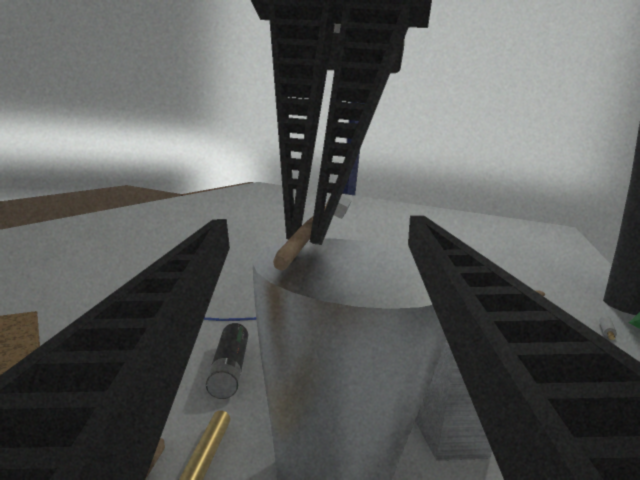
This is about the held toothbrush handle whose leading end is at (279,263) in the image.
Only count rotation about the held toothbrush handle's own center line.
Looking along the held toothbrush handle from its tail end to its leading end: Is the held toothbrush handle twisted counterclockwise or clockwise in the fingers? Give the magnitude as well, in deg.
counterclockwise, 18.5°
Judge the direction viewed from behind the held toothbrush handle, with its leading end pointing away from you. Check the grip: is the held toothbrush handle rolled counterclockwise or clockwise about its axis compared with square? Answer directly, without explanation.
counterclockwise
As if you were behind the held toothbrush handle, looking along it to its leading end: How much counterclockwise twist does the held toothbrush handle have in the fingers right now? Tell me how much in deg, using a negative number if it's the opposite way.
18.5
